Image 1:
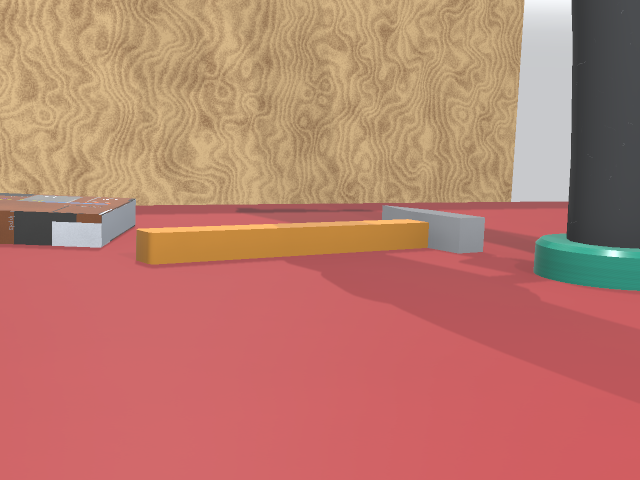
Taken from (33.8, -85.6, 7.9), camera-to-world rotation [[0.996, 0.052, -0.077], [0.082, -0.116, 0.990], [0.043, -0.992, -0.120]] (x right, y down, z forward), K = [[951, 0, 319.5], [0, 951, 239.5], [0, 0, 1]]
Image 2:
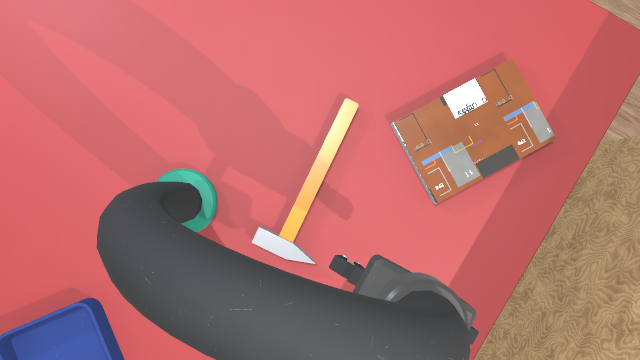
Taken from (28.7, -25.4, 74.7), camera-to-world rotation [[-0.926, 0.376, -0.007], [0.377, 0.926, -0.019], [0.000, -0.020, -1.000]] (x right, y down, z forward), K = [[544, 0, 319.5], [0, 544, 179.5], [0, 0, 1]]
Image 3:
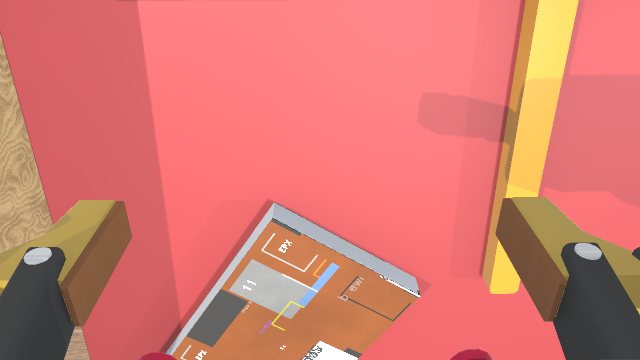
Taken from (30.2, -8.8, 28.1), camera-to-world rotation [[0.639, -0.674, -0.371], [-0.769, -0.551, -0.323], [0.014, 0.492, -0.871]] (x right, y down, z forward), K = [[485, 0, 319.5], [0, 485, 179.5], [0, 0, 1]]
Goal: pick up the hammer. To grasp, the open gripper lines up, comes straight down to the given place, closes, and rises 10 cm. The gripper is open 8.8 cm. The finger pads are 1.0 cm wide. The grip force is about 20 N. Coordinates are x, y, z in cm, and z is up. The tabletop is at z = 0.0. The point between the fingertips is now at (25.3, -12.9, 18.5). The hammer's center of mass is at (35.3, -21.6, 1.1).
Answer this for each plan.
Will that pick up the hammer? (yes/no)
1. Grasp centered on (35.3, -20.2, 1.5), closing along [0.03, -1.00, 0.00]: yes
